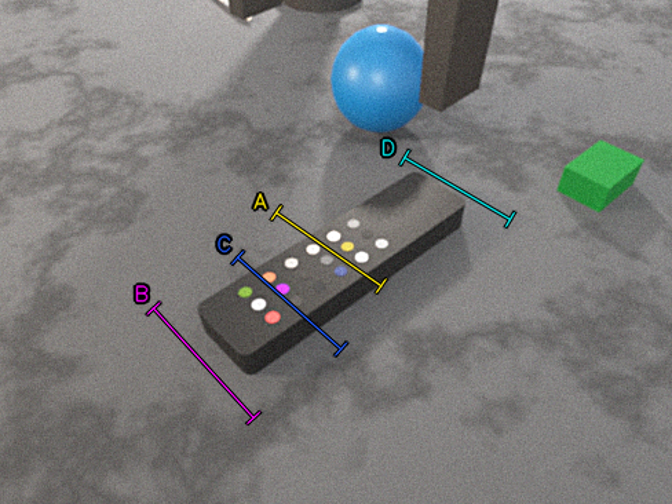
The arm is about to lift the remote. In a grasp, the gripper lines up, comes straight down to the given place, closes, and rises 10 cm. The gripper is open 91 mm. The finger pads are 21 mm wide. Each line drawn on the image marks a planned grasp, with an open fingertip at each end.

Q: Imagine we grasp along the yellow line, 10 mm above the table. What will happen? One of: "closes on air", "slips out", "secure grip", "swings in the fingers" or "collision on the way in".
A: secure grip
